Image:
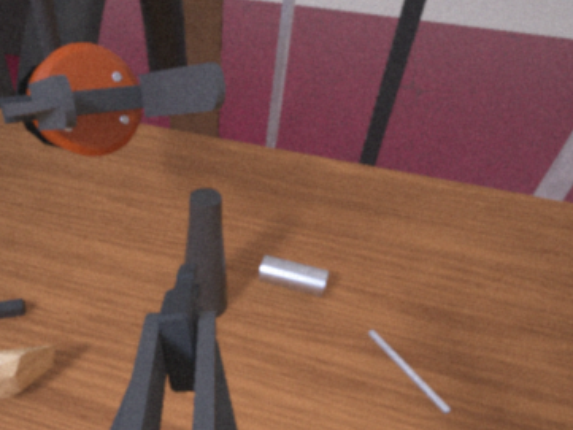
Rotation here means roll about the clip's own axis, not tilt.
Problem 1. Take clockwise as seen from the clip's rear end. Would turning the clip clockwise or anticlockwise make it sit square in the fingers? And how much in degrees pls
clockwise, 4°

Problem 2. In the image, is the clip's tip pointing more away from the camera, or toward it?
away
